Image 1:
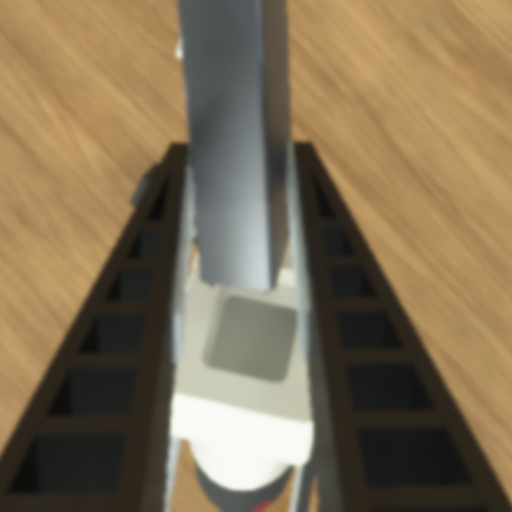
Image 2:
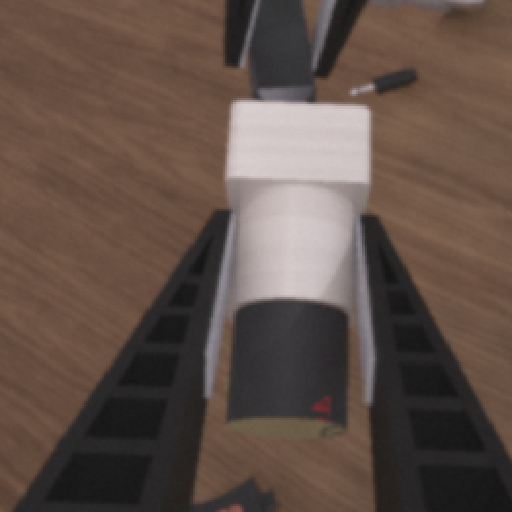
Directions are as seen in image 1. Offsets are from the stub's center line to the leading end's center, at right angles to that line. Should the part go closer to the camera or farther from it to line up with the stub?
Farther
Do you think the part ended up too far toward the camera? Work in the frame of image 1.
Yes
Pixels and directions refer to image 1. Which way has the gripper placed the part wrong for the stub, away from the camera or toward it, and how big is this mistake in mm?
Toward the camera, 5.3 mm.
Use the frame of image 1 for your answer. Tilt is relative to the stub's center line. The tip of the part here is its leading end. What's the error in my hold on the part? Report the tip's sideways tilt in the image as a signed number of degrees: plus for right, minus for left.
4°
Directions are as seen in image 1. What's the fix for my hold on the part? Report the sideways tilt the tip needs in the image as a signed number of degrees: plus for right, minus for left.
-4°
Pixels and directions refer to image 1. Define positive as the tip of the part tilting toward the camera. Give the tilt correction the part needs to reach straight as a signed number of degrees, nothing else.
-17
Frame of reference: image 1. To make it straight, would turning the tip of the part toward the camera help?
No
